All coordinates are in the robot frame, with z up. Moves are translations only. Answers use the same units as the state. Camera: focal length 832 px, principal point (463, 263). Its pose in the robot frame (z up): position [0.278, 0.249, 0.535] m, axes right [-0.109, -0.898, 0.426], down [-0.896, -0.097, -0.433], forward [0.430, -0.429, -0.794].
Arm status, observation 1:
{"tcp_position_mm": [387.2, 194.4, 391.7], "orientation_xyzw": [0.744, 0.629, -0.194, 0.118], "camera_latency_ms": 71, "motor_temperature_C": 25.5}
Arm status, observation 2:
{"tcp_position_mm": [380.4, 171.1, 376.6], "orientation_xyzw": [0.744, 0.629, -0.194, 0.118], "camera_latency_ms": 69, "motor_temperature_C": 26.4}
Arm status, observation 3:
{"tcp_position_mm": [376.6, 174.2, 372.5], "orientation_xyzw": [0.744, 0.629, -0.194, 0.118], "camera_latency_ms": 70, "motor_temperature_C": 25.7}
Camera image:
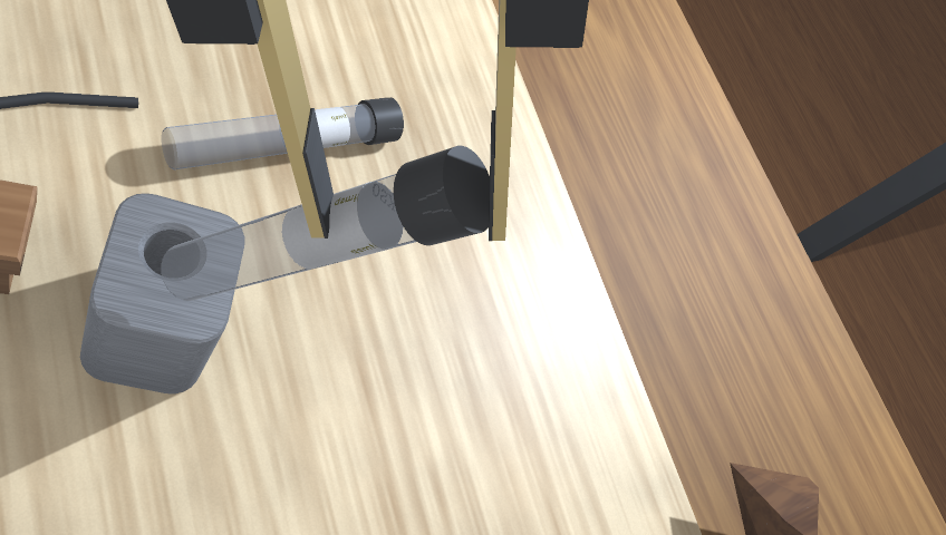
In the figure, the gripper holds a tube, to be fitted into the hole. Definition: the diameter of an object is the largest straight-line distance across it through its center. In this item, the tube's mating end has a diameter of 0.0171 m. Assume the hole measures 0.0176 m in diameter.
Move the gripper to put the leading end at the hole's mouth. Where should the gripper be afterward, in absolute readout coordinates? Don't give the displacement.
[393.2, 175.2, 353.8]
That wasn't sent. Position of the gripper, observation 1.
[387.2, 194.4, 391.7]
